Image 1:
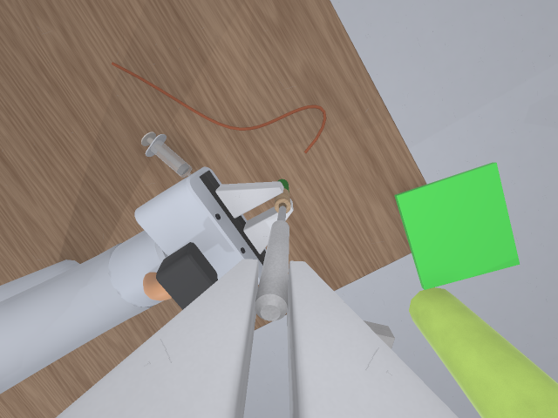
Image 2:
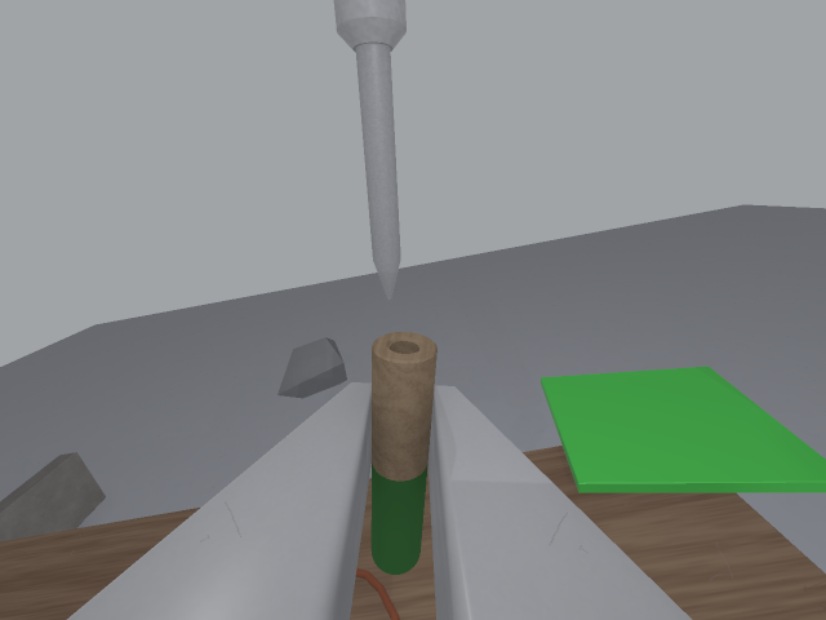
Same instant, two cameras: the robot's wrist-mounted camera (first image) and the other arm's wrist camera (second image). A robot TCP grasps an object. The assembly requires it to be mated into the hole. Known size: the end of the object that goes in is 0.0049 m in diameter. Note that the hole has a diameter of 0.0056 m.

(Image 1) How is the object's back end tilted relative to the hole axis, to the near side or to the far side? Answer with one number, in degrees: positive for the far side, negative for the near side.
-4
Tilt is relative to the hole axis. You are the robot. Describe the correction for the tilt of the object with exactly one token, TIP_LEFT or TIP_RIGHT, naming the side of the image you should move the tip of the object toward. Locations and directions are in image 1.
TIP_LEFT
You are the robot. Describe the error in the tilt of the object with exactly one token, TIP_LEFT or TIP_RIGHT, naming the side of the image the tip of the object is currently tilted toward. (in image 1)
TIP_RIGHT
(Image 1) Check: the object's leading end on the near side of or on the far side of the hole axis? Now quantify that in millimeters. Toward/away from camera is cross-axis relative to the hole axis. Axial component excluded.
3.7 mm to the near side
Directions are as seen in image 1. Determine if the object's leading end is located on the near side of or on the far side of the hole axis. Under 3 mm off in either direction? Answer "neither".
near side
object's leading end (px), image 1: (283, 206)
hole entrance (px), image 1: (282, 206)
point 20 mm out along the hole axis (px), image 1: (282, 218)
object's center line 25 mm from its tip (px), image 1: (281, 218)
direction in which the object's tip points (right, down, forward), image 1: [0.05, -0.31, 0.95]
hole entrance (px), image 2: (404, 344)
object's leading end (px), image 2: (389, 298)
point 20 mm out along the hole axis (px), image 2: (409, 236)
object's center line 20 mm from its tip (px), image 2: (381, 181)
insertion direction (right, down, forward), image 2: [-0.05, 0.93, 0.37]
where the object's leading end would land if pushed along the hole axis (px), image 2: (388, 339)
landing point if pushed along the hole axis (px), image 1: (282, 202)
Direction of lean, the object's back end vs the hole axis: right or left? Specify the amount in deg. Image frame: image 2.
5° left
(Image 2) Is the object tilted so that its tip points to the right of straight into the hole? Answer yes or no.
yes
